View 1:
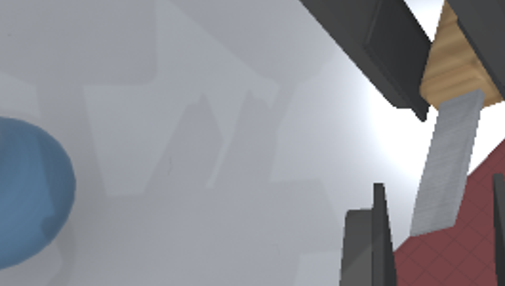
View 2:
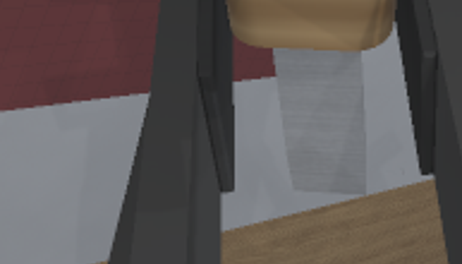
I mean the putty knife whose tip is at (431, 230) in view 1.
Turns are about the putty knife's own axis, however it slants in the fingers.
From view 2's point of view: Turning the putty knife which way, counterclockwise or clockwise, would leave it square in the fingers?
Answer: counterclockwise
